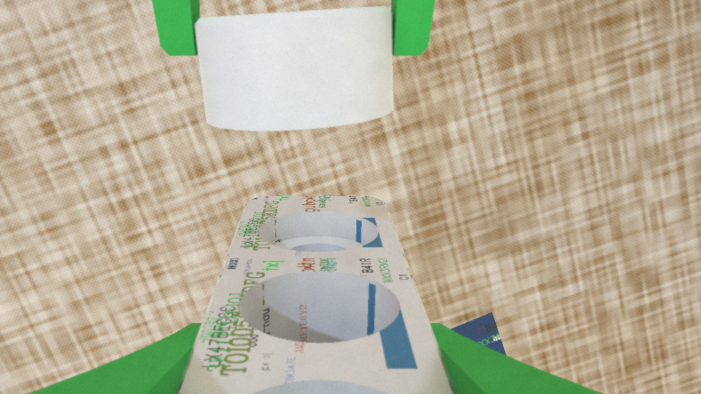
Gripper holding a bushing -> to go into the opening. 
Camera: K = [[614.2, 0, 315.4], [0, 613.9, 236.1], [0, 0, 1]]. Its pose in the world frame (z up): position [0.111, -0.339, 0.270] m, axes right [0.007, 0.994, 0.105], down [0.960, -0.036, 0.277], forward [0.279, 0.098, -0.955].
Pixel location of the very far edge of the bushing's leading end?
[301, 100]

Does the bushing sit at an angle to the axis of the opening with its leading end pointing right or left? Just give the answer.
Right

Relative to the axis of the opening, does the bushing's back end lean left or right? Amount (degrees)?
Left, 3.5°

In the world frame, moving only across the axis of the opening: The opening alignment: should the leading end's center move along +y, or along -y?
+y

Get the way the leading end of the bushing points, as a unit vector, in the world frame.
[1.00, 0.06, -0.06]

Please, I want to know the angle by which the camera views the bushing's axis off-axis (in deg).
81.3°

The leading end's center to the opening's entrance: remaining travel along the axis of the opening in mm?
38.5 mm

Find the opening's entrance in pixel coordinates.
[319, 302]

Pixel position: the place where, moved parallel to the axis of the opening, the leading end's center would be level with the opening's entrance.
[301, 313]

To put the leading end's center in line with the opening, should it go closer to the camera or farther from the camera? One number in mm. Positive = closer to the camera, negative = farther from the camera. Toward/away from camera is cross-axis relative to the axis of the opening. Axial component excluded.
-4.7

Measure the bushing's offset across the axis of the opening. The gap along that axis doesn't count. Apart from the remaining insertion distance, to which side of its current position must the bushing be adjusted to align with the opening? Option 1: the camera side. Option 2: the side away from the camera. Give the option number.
2

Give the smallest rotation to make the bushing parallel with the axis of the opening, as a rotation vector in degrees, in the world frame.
[0, 0, -3]

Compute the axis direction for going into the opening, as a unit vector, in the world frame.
[1.00, 0.00, -0.07]

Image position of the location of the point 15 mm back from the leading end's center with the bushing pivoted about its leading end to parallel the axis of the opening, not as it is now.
[299, 20]

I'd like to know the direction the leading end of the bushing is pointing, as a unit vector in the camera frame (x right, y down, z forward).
[0.06, 0.94, 0.34]

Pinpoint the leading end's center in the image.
[299, 113]

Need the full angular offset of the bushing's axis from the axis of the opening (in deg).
3.5°
